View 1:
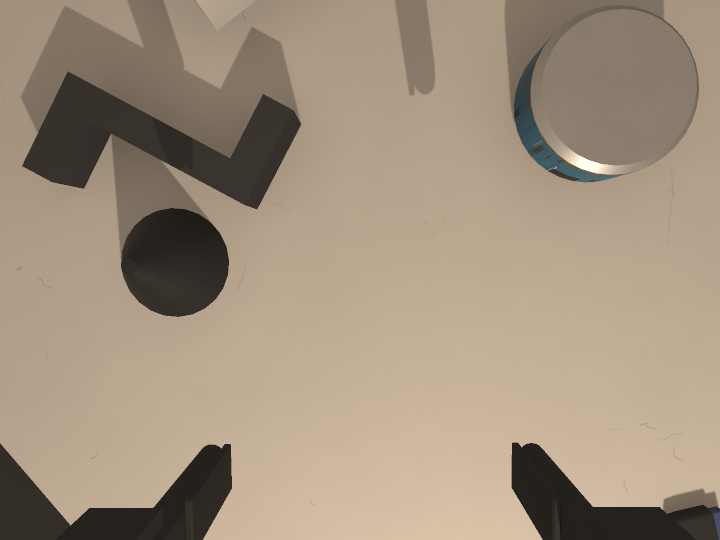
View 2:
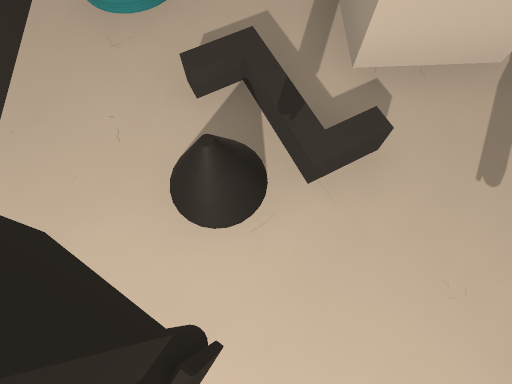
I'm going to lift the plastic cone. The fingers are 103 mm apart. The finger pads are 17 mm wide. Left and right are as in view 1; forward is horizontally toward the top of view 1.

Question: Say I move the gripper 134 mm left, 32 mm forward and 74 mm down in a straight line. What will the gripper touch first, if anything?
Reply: Nothing
